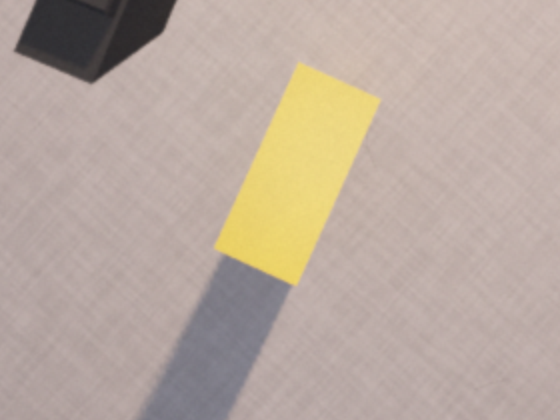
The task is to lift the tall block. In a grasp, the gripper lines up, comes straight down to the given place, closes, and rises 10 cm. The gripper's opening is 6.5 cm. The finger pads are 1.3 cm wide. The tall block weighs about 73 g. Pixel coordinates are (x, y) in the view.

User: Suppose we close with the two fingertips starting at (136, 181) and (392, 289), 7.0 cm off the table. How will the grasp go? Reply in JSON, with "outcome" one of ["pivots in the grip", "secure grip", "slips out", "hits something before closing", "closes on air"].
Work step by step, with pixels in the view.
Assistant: Way in: clear.
The fingers overlap it by 2.5 cm from their tips.
Width at the pads: 1.9 cm
Once gripped, the pads press on it head-on.
Weight: about 73 g
Center of mass: (305, 169), 1.9 cm horizontally from the middle of where it's gripped
The pads can hold that.
Answer: {"outcome": "secure grip"}
